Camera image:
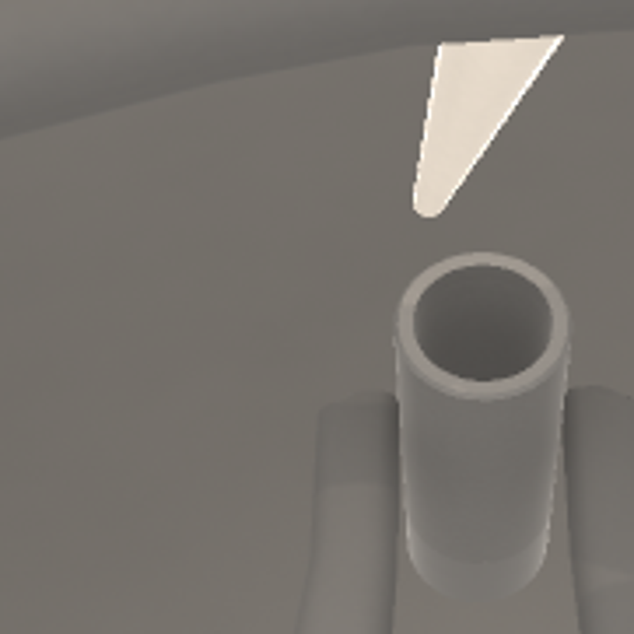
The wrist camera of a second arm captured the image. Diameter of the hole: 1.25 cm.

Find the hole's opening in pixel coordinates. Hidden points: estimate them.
(483, 321)

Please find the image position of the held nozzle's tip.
(427, 205)

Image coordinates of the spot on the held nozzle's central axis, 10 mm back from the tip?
(463, 117)

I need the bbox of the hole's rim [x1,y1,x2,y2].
[413, 265, 552, 381]

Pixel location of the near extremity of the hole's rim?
(483, 381)

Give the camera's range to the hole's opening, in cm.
13.6 cm

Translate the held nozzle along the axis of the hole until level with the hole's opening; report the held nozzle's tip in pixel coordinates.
(430, 340)

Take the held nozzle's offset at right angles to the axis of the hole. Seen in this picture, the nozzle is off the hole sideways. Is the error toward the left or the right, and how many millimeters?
Toward the left, 5 mm

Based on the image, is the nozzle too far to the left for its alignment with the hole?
Yes

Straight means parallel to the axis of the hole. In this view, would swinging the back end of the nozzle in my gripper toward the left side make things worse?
No

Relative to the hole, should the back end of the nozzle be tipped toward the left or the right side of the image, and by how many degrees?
Toward the left side, 16 degrees

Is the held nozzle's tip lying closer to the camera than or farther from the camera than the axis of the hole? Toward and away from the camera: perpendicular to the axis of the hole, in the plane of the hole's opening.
Closer

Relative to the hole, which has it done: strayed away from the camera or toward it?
toward
